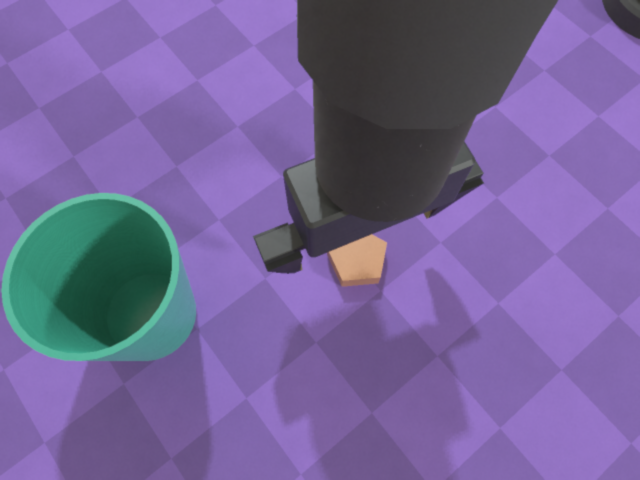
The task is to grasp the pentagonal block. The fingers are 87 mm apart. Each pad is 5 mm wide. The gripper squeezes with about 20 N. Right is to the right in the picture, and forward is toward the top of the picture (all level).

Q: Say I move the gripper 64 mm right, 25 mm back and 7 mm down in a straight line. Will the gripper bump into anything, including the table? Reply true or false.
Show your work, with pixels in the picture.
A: Path of the gripper's tip: [364, 241] to [465, 281]
Height above the table: 34 mm to 27 mm
Nothing is in the way.
Answer: false
